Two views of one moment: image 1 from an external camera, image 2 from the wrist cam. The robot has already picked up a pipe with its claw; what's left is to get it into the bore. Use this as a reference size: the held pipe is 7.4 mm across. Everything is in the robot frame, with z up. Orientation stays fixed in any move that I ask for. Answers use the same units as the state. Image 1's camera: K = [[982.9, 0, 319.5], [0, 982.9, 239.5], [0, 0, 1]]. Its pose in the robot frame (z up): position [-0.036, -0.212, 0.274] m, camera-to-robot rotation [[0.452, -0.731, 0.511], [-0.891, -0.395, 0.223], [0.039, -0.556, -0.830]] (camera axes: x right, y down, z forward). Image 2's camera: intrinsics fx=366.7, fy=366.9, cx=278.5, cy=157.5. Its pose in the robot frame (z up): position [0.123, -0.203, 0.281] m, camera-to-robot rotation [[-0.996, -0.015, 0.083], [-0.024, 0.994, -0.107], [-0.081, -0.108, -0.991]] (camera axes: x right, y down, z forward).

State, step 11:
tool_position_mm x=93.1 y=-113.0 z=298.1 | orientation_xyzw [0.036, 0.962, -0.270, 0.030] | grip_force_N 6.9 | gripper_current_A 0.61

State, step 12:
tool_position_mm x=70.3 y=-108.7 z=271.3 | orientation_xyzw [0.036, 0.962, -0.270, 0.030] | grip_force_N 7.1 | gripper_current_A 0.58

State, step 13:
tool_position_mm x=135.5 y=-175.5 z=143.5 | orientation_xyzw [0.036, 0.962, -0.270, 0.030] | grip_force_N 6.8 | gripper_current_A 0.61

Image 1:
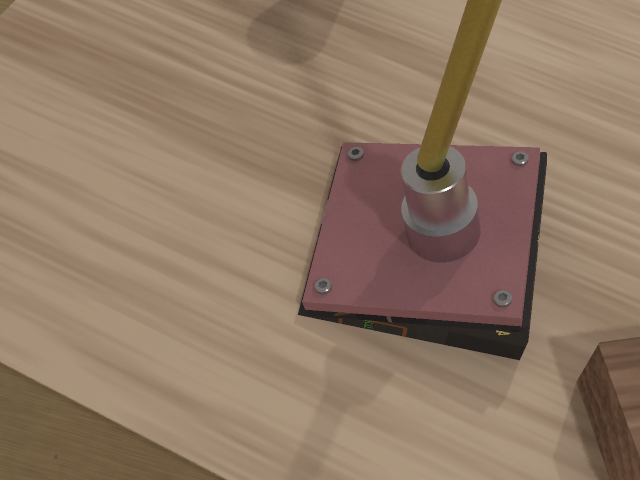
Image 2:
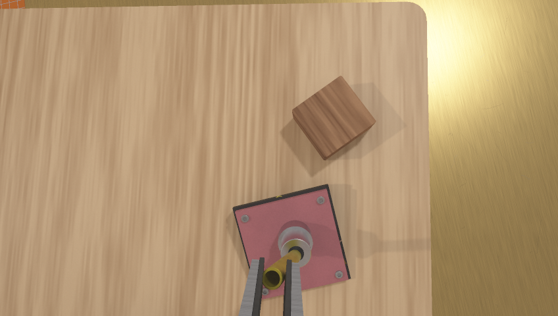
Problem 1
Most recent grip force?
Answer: 6.8 N
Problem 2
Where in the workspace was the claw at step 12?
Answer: x=70.3 y=-108.7 z=271.3
